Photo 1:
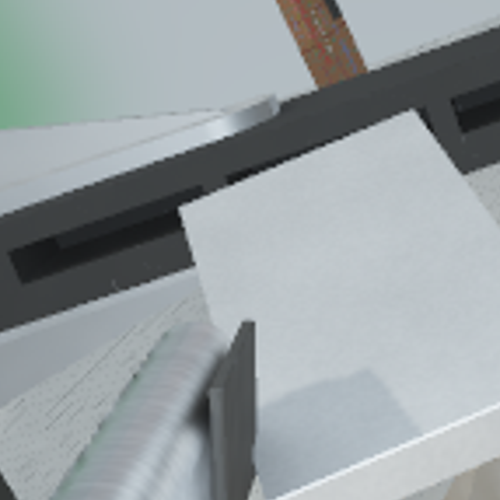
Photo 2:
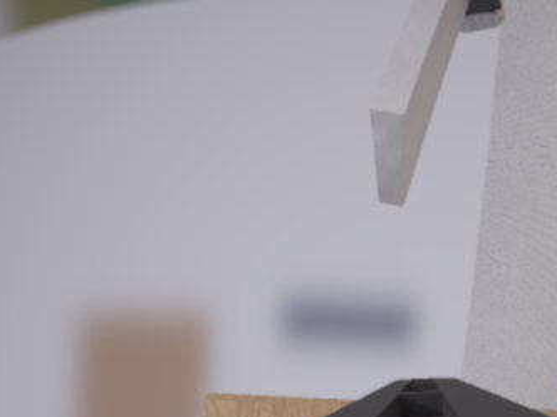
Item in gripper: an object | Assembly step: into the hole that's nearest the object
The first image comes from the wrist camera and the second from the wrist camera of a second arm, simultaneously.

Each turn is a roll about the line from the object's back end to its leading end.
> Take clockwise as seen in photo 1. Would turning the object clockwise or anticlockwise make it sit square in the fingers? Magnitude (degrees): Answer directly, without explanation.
Clockwise, 19°
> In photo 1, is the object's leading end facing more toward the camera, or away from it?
Away
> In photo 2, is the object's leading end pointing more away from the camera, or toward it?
Toward
